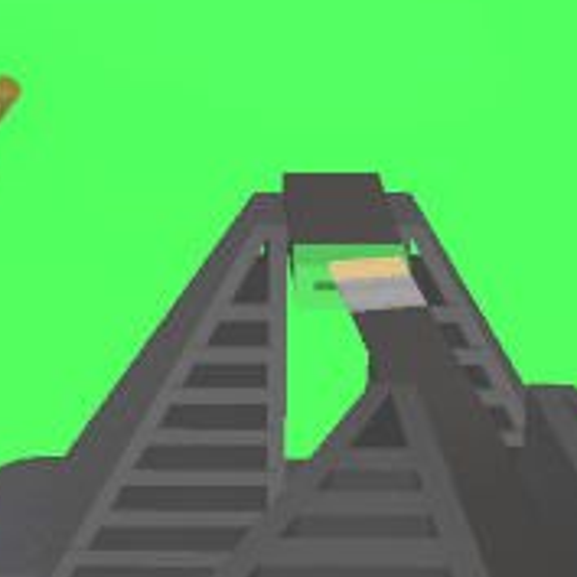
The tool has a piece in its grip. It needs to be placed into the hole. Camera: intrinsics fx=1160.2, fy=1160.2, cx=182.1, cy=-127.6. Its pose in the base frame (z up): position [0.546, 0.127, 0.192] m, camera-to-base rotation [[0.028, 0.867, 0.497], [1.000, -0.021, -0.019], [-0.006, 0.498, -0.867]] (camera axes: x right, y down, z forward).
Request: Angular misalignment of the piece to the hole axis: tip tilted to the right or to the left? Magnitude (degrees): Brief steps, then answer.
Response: Tip at (364, 262)
30 mm back along its center line: (451, 431)
If it were straight, that would be at (408, 428)
The difference has a component of 41.1 px to the right
At about 10.22 px/mm, that's 41.1 / 10.22 = 4.0 mm
Its rear end leans asin(4.0 / 30) = 8° that way, so its tip points to the left
=> 8 degrees left
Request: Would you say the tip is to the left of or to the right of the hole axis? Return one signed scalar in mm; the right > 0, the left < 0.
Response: 2.3
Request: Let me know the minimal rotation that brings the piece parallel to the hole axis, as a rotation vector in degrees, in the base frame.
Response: [8, -1, 2]
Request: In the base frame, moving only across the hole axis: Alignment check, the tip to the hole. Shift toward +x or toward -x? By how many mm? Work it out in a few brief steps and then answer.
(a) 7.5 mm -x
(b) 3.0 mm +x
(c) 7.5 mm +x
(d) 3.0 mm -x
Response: Move to the right ≈ -2.3 mm, along [-0.21, 0.97, -0.07]
Move further from the camera ≈ 7.5 mm, along [0.93, 0.22, 0.29]
x: -2.3 × -0.21 + 7.5 × 0.93 = 7.5 mm
=> c
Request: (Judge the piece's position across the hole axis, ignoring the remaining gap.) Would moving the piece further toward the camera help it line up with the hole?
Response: No
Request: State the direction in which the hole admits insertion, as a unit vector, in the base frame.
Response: [0.30, 0.00, -0.96]
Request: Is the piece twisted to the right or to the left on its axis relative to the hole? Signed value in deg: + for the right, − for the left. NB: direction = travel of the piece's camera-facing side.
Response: 0
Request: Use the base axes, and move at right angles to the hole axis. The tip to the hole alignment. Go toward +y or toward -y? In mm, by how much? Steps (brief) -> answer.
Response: Move to the right ≈ -2.3 mm, along [-0.21, 0.97, -0.07]
Move further from the camera ≈ 7.5 mm, along [0.93, 0.22, 0.29]
y: -2.3 × 0.97 + 7.5 × 0.22 = -0.6 mm
=> 0.6 mm -y
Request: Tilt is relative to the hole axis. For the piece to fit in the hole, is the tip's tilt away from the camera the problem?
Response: No
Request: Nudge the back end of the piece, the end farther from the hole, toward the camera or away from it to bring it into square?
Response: Toward the camera
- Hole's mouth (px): (352, 287)
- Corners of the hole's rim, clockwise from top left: (315, 282), (389, 283), (388, 292), (315, 292)
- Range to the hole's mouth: 16.2 cm
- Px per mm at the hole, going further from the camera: 6.9
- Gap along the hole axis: 6.9 mm
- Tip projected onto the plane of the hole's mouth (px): (356, 233)
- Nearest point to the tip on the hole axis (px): (359, 318)
